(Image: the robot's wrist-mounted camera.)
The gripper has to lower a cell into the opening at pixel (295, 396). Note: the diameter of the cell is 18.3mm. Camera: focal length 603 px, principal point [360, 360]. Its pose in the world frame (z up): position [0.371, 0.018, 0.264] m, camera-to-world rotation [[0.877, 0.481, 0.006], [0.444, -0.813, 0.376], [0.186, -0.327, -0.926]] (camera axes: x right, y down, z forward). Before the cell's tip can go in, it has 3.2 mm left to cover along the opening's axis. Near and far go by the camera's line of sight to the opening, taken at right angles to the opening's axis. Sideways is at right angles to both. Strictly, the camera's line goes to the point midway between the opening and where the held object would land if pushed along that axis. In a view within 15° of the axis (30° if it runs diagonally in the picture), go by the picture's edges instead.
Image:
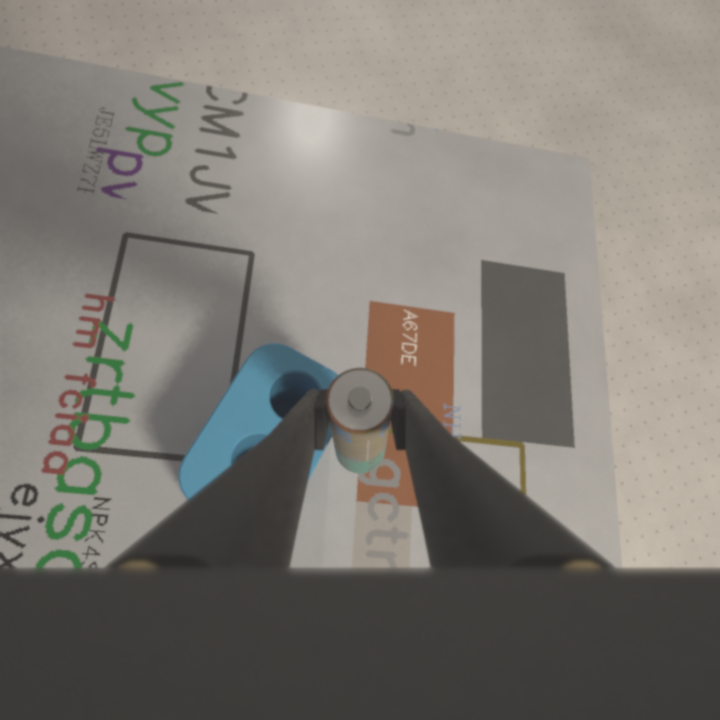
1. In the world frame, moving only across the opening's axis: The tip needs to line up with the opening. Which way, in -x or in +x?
-x
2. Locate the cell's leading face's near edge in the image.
[348, 470]
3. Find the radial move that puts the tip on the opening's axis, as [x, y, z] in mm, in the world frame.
[-30.3, 6.6, 0.0]
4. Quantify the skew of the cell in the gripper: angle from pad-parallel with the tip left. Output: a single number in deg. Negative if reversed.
0
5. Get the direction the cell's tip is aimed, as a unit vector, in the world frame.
[0.17, 0.08, -0.98]
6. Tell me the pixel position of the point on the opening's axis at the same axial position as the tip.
[296, 394]
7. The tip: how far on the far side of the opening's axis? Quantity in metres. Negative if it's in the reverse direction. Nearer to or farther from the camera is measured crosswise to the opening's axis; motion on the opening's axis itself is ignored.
-0.0057
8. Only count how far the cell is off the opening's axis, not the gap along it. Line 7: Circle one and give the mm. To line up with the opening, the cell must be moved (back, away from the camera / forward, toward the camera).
Back, away from the camera, 5.7 mm
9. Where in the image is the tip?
[359, 448]
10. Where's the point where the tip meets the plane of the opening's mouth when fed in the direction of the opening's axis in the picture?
[358, 450]
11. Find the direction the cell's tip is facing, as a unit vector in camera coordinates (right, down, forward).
[0.00, 0.34, 0.94]
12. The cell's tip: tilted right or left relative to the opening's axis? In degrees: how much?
10° right
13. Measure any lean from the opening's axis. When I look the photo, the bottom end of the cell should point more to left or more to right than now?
left
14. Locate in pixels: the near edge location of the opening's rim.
[282, 418]
